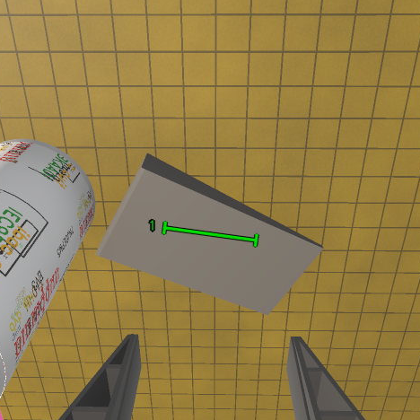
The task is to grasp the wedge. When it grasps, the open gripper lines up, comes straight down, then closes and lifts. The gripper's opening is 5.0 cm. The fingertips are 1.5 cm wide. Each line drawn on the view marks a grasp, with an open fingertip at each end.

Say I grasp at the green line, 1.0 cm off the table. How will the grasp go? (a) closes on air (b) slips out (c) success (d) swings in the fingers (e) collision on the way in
e
